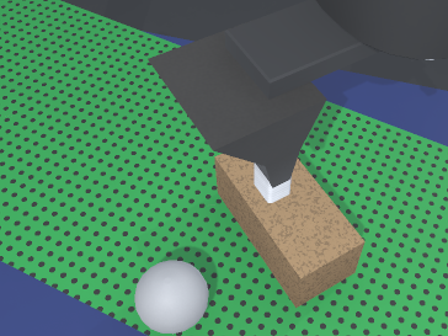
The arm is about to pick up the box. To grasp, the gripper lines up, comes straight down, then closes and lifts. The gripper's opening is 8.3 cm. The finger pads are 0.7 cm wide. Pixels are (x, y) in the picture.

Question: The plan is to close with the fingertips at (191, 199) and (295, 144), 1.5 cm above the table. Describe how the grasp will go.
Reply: It's held firmly, and lifts cleanly.
